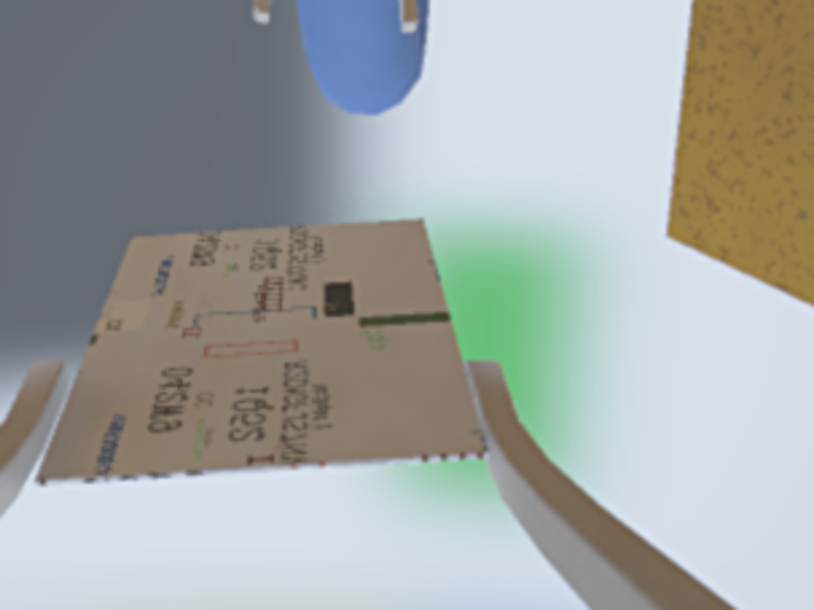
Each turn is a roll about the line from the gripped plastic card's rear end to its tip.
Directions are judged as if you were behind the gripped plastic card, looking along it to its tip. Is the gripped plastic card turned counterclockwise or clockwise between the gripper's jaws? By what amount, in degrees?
Counterclockwise, 4°

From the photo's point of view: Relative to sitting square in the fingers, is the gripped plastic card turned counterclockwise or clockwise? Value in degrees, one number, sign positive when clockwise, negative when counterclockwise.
-4

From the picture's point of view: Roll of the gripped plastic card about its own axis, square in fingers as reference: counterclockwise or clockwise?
Counterclockwise
